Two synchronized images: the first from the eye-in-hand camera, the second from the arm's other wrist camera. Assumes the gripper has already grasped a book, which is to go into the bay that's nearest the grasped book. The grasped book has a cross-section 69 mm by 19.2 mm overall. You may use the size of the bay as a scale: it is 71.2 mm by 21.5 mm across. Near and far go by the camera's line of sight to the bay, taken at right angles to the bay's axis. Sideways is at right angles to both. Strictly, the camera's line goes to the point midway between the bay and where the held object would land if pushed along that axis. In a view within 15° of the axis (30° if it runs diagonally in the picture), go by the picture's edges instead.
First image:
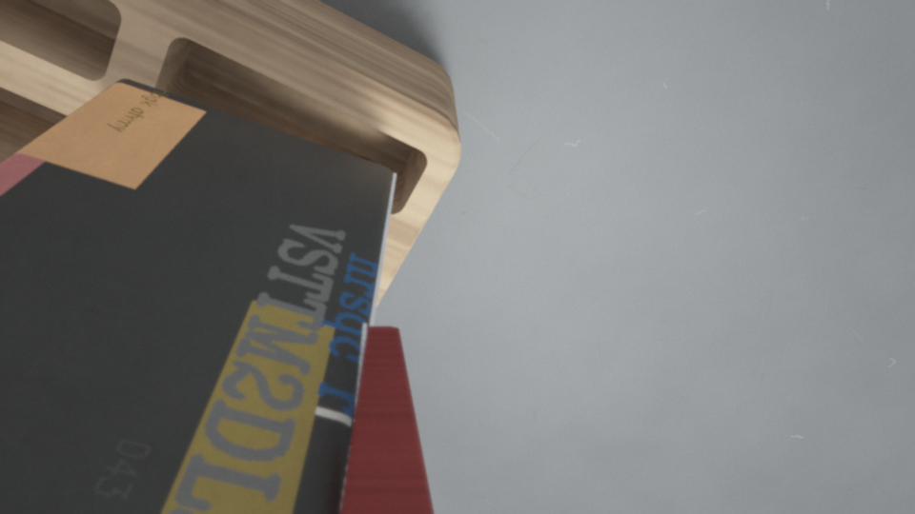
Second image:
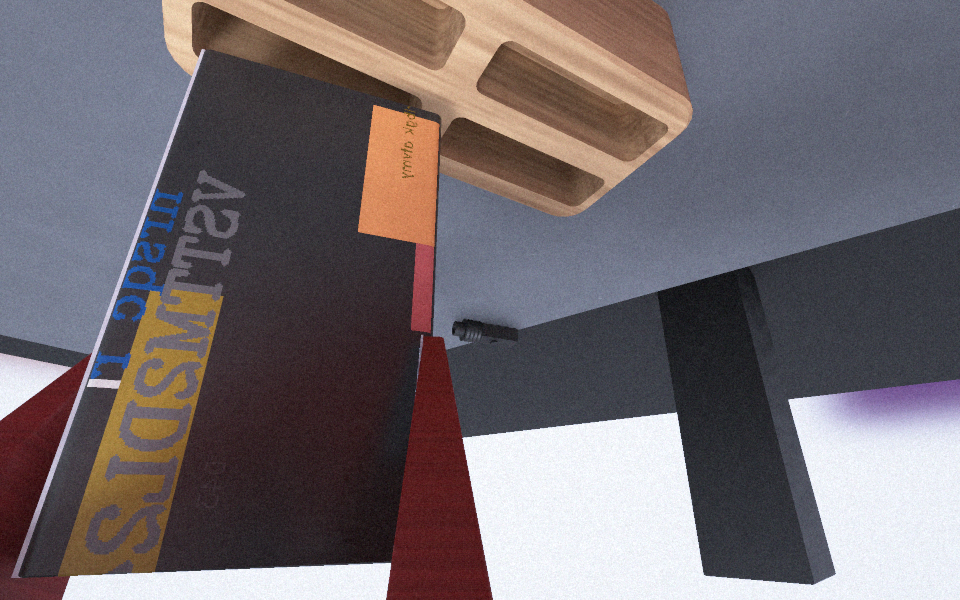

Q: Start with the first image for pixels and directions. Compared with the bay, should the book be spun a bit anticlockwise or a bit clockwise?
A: clockwise
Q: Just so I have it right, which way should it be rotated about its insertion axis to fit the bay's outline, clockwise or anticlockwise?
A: Clockwise
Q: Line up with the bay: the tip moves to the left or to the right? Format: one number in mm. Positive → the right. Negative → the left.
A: 6.4
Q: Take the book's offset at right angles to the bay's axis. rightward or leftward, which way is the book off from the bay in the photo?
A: leftward
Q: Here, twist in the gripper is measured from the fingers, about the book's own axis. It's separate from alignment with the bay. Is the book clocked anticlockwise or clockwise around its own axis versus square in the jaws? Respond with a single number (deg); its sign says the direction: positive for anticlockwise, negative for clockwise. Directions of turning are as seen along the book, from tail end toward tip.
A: -20
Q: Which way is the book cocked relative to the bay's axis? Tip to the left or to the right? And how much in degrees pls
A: Right, 2 deg
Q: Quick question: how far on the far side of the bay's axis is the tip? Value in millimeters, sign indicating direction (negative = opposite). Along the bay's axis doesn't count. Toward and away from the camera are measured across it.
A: 5.2
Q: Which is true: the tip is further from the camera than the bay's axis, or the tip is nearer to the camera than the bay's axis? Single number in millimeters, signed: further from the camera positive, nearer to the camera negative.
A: 5.2
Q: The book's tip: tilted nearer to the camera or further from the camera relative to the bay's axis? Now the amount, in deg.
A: Further, 1 deg
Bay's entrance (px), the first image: [294, 132]
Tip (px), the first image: [253, 159]
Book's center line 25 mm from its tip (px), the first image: [227, 201]
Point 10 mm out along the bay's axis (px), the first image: [288, 146]
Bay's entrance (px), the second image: [313, 79]
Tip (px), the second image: [329, 107]
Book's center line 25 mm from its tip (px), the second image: [318, 170]
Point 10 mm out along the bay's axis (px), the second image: [308, 100]
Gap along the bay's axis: 14.3 mm
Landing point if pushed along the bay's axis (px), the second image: [337, 76]
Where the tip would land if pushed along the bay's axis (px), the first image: [263, 138]
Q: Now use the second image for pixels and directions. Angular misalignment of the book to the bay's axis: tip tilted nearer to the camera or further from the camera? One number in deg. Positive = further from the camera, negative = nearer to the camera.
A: -1
